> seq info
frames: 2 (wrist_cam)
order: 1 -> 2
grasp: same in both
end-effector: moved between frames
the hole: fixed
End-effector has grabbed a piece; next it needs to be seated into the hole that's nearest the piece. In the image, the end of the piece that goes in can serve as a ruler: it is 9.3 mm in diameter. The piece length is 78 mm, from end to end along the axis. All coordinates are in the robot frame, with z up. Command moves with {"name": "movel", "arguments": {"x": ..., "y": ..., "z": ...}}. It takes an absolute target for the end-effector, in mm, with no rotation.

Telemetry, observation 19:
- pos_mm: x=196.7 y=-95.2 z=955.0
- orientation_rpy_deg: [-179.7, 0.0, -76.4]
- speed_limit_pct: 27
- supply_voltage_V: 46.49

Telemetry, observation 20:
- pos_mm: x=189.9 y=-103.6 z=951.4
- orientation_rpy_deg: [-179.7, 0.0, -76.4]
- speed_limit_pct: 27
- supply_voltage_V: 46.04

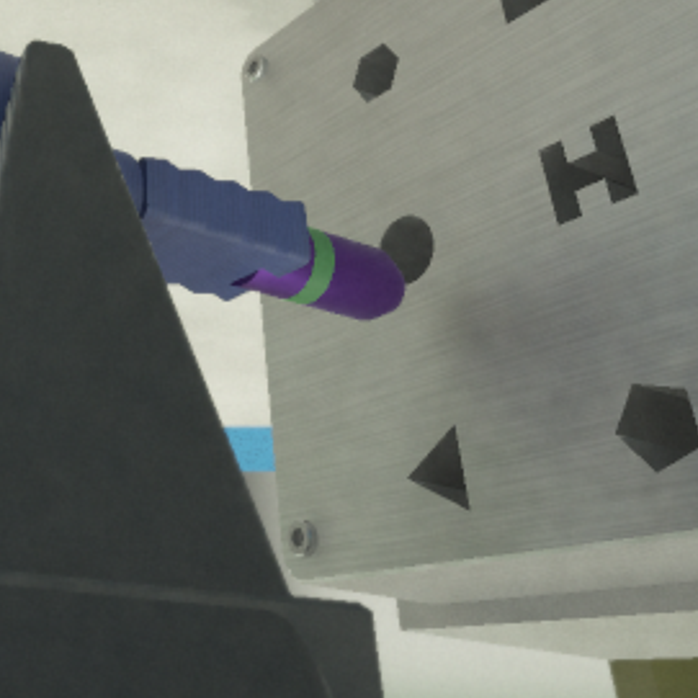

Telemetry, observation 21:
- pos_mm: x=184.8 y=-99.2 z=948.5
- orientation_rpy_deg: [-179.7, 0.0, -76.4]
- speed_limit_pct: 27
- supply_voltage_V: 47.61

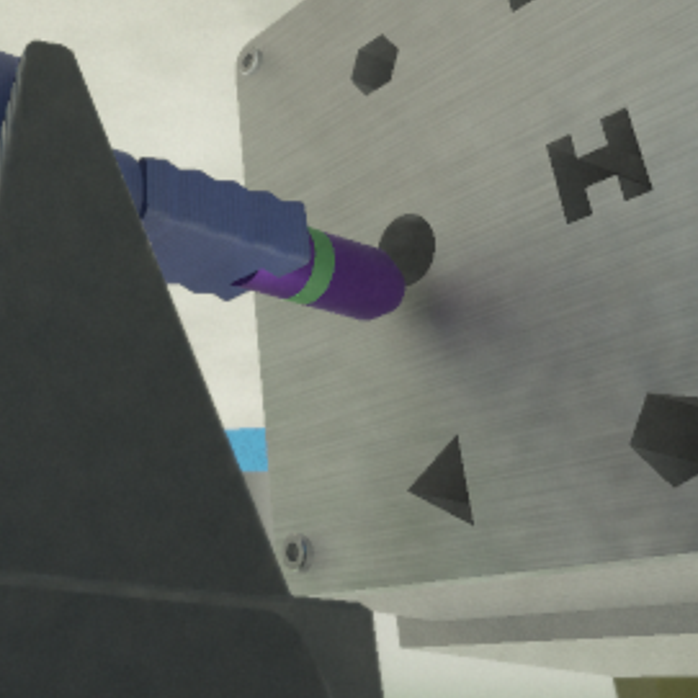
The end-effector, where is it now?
x=184.8 y=-99.2 z=948.5

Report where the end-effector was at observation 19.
x=196.7 y=-95.2 z=955.0
